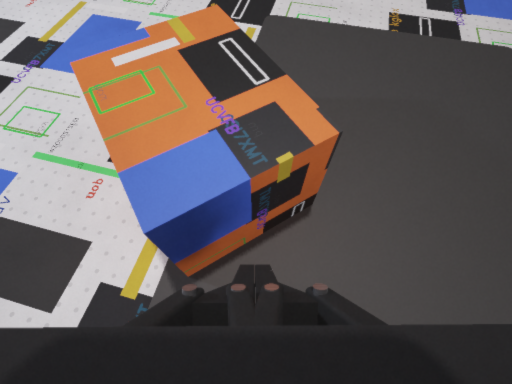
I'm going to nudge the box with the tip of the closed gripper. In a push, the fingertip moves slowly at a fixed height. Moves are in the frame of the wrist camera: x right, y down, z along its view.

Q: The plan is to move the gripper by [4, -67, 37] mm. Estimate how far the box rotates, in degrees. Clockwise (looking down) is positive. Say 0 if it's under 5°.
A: -18

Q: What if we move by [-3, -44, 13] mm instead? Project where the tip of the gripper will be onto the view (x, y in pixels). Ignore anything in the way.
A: [249, 185]

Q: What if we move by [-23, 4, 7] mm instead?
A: [202, 293]

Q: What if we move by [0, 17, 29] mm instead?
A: [255, 303]

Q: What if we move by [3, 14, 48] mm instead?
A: [260, 285]
